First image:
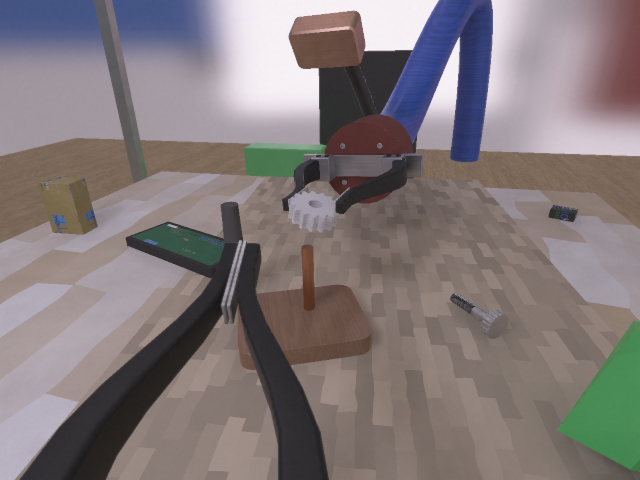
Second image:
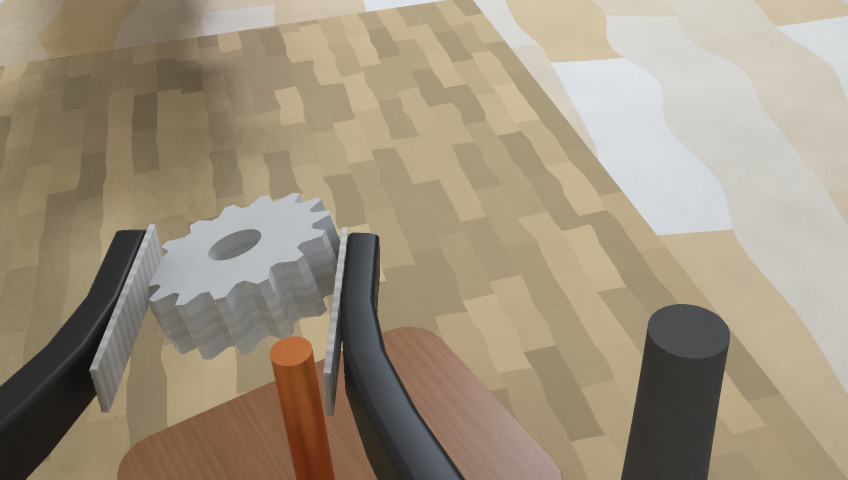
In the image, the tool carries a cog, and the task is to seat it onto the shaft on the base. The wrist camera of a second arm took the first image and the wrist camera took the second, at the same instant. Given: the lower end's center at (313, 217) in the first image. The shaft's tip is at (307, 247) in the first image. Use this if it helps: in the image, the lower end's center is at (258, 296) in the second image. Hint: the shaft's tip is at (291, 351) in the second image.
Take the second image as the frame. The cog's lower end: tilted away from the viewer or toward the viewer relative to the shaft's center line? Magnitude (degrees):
toward, 10.5°
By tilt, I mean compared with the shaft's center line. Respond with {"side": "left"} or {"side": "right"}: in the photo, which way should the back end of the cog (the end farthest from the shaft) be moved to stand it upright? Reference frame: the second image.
{"side": "right"}
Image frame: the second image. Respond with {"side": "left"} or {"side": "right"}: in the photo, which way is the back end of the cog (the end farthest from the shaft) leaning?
{"side": "left"}
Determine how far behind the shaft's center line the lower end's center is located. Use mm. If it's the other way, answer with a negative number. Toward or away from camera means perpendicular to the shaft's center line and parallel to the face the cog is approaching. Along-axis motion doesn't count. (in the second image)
-6
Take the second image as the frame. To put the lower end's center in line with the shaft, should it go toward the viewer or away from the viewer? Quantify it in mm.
away, 6 mm
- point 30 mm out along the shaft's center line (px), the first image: (306, 204)
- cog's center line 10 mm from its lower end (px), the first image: (315, 204)
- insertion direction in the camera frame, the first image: [0.01, 0.90, 0.43]
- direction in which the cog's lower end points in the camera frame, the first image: [-0.17, 0.79, 0.59]
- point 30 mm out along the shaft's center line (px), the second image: (266, 222)
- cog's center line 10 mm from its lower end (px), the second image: (236, 247)
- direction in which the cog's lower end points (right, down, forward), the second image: [0.29, 0.83, 0.47]
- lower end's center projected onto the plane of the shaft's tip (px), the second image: (275, 375)
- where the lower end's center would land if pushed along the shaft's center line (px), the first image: (313, 243)
